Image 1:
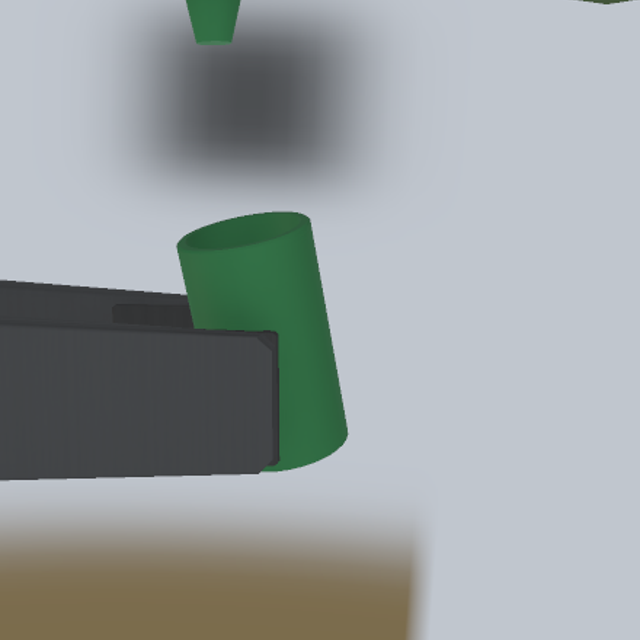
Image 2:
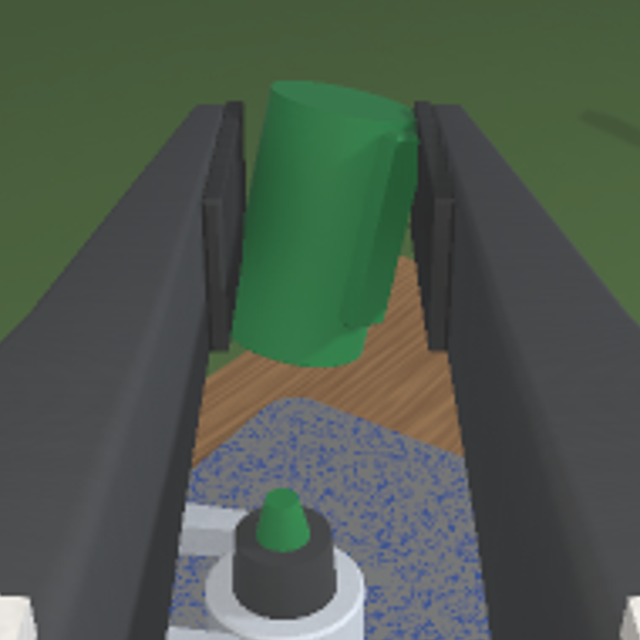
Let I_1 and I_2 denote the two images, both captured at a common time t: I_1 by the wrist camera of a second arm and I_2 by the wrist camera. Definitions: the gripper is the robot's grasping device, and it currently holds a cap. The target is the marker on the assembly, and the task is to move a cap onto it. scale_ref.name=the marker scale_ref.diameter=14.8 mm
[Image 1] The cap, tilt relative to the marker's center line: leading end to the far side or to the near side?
Near side
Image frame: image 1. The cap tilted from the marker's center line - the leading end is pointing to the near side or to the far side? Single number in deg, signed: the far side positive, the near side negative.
-10
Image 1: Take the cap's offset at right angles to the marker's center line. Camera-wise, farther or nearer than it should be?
Farther
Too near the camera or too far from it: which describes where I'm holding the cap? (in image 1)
Too far from it.
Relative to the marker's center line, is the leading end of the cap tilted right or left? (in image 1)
Left
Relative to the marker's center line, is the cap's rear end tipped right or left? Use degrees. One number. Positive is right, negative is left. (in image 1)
10
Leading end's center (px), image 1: [242, 230]
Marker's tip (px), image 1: [214, 43]
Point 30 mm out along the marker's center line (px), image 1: [217, 281]
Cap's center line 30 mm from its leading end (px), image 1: [284, 437]
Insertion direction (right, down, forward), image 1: [-0.01, -0.99, -0.14]
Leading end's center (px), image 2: [293, 336]
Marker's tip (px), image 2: [282, 498]
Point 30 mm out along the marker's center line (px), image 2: [276, 303]
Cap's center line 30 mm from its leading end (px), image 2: [344, 104]
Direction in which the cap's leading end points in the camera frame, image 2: [-0.21, 0.96, 0.21]
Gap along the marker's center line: 23.6 mm
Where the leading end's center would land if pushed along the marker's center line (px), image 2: [295, 484]
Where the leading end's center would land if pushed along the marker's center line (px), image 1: [240, 43]
